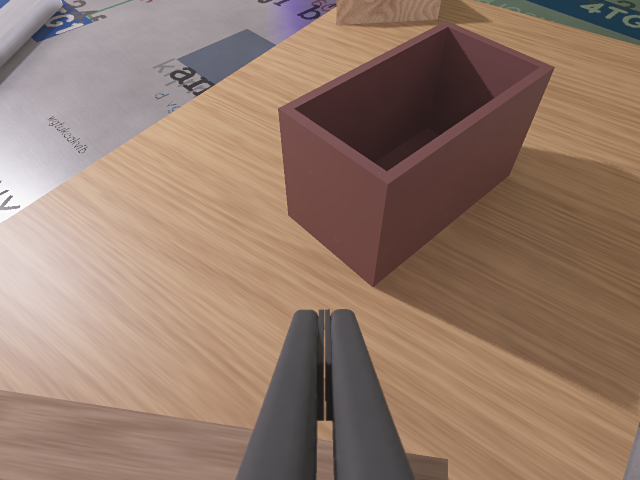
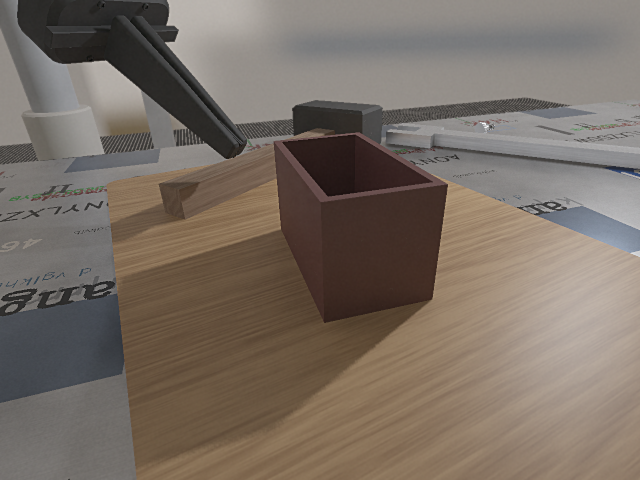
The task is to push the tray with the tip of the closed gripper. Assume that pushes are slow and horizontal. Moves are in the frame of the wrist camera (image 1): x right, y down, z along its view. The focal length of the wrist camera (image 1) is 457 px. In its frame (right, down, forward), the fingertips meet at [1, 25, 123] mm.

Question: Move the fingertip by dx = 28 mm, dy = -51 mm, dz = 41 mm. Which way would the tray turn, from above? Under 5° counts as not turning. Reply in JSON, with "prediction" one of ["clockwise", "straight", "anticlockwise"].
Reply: {"prediction": "straight"}
